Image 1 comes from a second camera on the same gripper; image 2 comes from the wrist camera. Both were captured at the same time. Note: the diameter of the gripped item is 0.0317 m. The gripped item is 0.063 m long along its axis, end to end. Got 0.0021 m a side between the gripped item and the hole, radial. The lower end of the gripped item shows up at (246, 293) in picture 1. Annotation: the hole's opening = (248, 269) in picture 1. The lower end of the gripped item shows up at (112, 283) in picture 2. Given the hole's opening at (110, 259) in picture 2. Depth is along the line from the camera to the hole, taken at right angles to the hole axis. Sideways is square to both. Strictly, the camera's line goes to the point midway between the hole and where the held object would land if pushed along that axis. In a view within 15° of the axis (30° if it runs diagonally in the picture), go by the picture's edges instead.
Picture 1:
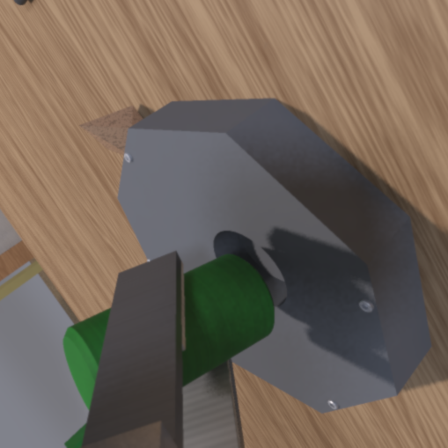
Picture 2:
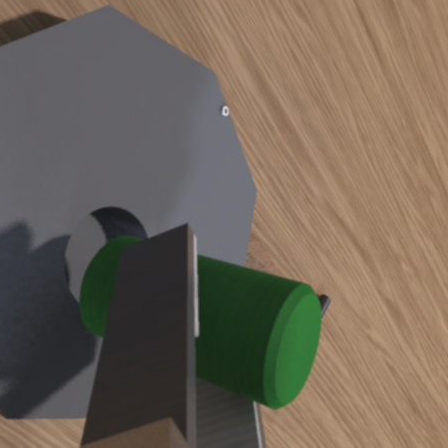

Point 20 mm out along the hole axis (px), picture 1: (212, 302)
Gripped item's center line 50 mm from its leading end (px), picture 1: (123, 359)
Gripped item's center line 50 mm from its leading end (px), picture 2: (253, 332)
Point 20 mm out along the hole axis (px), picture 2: (149, 264)
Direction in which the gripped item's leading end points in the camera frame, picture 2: [-0.82, -0.14, 0.55]
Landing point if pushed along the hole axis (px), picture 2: (90, 280)
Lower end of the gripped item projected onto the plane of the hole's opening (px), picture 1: (267, 273)
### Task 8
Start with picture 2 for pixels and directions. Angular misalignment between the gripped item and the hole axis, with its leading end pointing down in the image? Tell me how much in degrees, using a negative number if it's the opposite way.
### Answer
-7
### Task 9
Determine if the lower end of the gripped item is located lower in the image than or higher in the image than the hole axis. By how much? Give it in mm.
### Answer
Lower, 7.7 mm
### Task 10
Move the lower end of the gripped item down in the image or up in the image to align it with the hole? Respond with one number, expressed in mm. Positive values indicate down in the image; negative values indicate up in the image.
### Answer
-7.7
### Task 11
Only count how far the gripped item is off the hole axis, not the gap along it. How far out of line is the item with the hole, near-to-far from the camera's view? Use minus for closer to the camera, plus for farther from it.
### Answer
-6.7 mm
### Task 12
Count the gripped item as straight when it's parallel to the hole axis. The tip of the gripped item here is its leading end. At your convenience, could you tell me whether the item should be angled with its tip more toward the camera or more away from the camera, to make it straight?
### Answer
Away
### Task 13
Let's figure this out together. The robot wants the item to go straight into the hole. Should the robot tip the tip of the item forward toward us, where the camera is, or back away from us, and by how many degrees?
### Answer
Back away from us, 13 degrees.
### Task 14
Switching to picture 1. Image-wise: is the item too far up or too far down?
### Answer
Too far down
